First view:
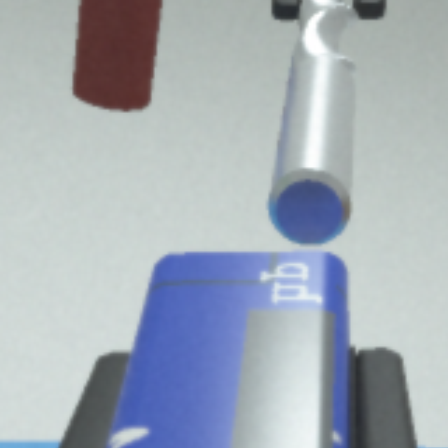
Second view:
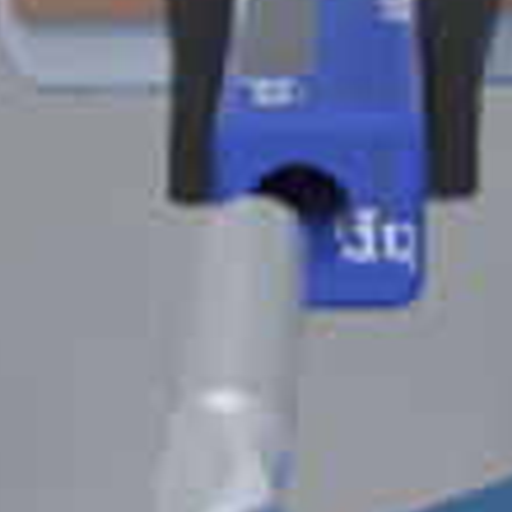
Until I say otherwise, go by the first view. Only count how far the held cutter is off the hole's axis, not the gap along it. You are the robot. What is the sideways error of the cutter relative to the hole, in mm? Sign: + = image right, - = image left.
+3.7 mm

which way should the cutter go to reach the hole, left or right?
left

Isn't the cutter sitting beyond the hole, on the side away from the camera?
No

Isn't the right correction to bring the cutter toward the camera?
No
